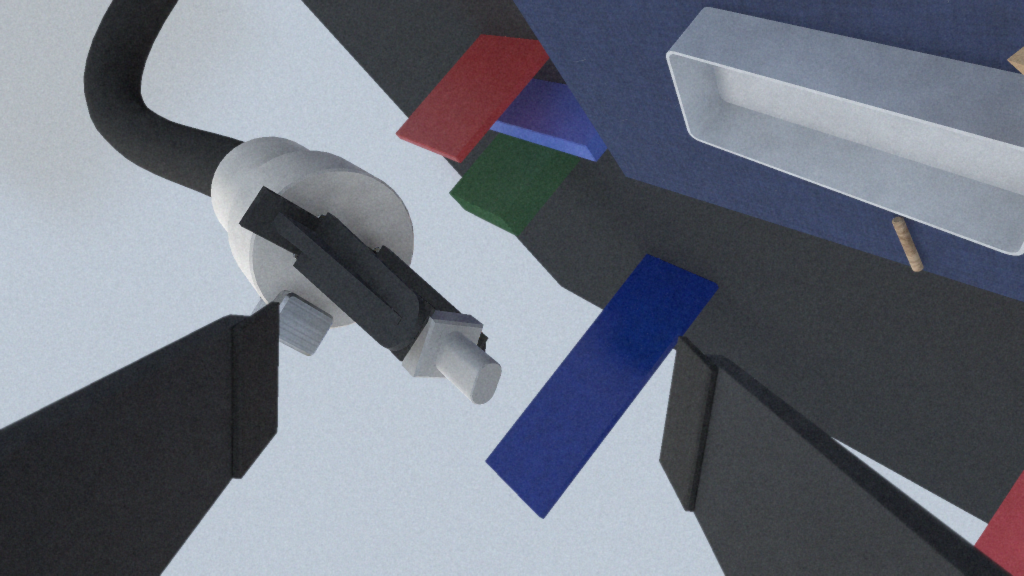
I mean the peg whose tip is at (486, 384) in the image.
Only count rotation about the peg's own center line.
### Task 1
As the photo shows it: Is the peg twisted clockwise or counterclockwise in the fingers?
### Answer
counterclockwise
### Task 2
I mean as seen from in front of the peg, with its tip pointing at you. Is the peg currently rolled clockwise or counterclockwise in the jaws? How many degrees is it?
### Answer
18° counterclockwise
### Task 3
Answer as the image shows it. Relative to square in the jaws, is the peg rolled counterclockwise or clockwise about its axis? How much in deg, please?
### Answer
18° counterclockwise
